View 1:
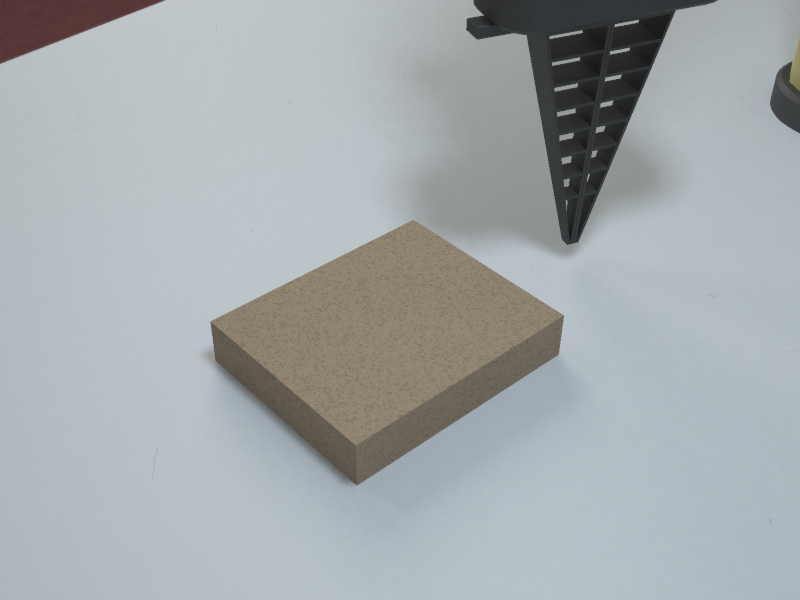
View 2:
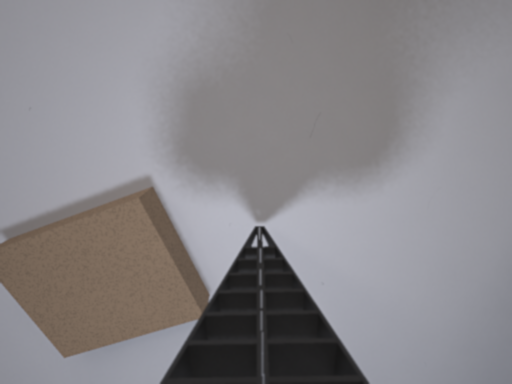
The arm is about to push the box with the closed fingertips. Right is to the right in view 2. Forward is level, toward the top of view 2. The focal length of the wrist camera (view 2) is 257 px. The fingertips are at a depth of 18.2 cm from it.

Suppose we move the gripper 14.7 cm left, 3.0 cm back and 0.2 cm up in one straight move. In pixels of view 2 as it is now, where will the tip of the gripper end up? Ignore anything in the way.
(61, 266)

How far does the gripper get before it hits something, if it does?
About 5.5 cm
